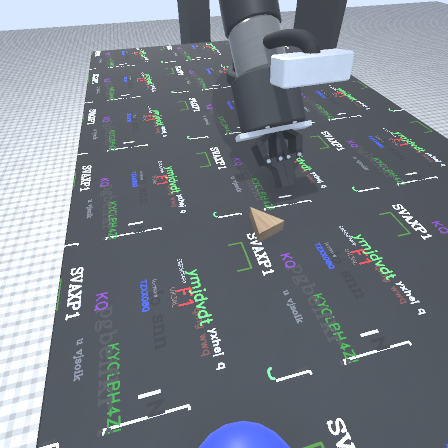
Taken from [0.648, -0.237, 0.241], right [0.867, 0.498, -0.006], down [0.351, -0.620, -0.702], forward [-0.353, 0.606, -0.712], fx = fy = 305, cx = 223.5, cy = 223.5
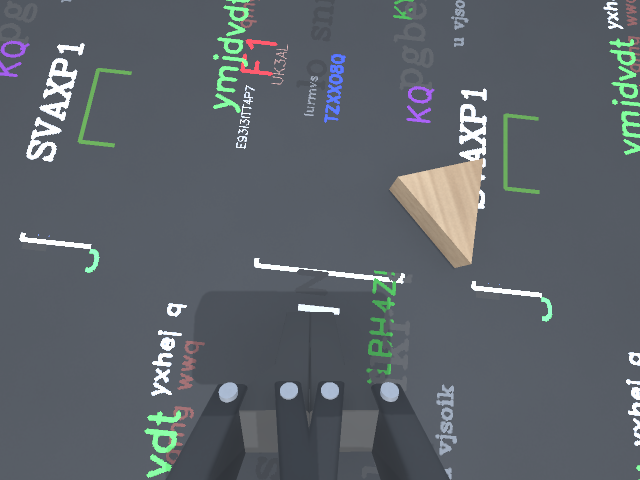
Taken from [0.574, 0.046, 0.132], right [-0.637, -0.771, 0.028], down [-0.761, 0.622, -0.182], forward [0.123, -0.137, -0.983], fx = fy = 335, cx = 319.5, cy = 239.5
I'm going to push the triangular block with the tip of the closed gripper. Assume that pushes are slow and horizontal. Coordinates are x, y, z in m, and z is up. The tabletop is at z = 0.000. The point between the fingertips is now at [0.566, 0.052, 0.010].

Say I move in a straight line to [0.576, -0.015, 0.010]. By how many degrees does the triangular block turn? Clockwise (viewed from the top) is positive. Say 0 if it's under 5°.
33

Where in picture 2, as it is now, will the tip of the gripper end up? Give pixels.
[429, 196]

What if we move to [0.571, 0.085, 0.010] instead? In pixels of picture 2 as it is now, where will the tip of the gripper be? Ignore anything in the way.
[226, 383]
